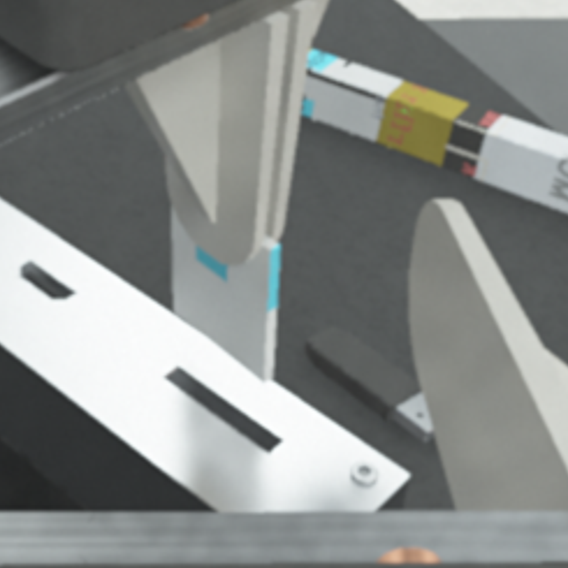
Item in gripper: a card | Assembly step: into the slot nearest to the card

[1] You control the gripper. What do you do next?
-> Roll the card 5 degrees counterclockwise, as seen from its rear end. Shift the card 8.5 mm towards the camera. Then slide it straight in.
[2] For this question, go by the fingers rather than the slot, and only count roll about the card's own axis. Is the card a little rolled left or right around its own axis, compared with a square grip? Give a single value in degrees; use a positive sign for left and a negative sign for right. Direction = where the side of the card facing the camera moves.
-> 0
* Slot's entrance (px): (221, 407)
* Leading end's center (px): (221, 345)
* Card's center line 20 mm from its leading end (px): (222, 264)
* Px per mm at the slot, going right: 5.5
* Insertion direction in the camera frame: [0.02, 0.76, 0.65]
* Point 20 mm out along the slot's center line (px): (222, 330)
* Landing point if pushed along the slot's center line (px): (221, 372)
